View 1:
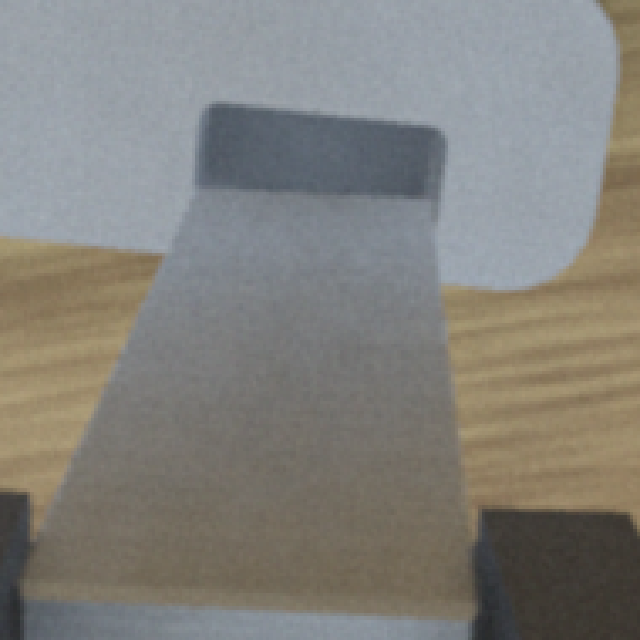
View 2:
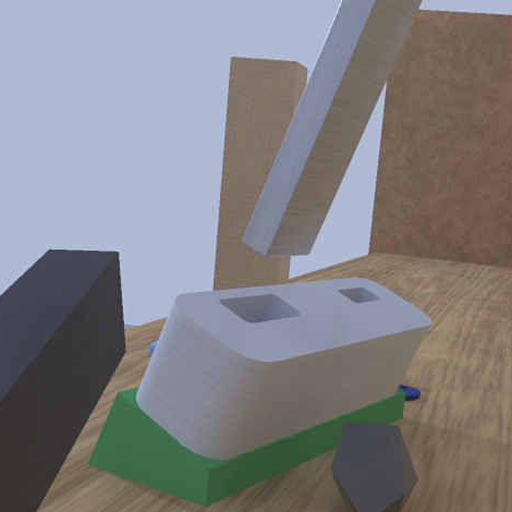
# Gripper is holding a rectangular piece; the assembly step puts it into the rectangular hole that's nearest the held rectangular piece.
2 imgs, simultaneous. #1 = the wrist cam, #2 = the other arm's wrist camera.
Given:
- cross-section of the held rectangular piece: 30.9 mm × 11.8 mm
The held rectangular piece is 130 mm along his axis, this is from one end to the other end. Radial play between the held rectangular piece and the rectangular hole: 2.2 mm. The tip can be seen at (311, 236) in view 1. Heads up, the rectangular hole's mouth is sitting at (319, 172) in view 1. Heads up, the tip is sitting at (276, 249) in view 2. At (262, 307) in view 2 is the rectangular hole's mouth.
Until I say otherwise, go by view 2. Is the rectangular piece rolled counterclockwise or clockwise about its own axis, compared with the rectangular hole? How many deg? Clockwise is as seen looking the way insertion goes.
counterclockwise, 4 degrees
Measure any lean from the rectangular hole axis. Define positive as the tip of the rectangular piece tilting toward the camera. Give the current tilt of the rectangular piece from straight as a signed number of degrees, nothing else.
2
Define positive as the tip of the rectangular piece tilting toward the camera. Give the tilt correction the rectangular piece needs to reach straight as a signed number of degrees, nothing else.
-2
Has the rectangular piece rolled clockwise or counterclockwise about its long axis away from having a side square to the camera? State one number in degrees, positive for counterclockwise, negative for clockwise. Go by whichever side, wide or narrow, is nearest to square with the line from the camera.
-27
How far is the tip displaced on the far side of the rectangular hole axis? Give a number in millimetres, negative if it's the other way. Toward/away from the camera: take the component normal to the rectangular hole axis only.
3
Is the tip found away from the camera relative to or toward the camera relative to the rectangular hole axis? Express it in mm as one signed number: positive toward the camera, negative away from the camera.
-3
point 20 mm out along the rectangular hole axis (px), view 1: (319, 197)
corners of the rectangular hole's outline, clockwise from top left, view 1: (200, 100), (450, 128), (435, 242), (191, 215)
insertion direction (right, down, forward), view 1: [0.00, -0.40, 0.92]
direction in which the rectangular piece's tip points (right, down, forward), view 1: [0.03, -0.42, 0.91]
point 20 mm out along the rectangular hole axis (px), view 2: (283, 260)
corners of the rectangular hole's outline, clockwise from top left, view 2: (216, 299), (274, 293), (304, 315), (248, 323)
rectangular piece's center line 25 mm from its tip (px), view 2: (303, 186)
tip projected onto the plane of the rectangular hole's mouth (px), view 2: (253, 300)
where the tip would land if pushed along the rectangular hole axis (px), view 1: (311, 206)
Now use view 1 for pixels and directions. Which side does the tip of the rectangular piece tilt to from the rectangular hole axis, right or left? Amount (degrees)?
right, 2 degrees
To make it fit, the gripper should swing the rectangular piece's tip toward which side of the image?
Left
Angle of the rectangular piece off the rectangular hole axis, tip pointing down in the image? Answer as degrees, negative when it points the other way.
-1
